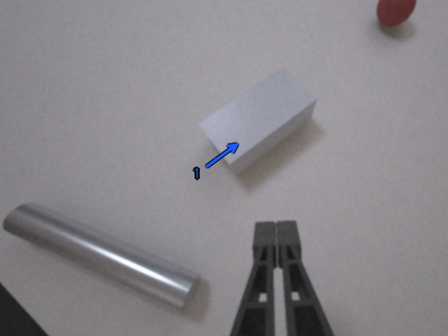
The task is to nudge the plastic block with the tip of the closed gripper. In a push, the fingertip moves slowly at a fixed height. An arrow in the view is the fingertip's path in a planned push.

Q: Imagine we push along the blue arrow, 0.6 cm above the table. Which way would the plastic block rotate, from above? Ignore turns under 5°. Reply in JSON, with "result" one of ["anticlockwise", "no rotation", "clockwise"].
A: {"result": "no rotation"}
